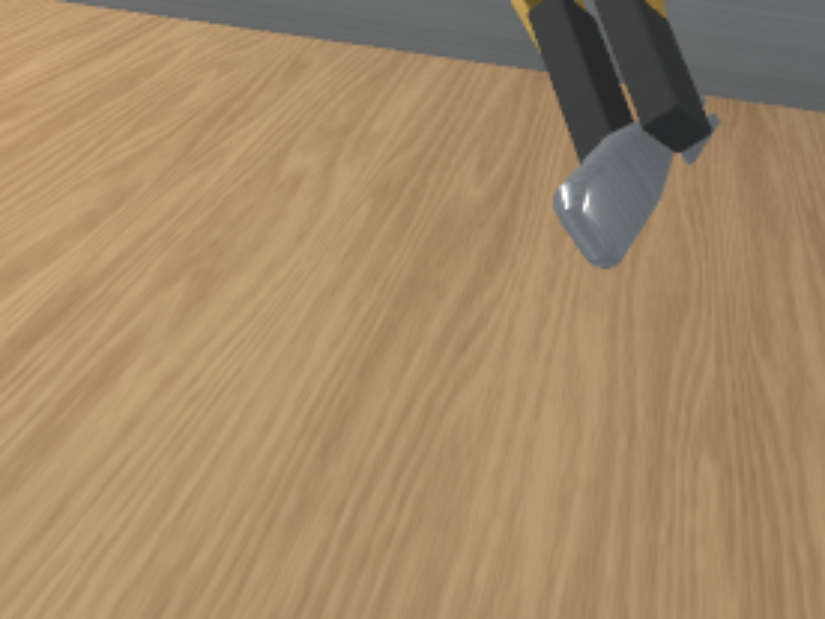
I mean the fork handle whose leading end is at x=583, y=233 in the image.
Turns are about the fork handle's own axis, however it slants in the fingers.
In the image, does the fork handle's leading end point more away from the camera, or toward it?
Toward
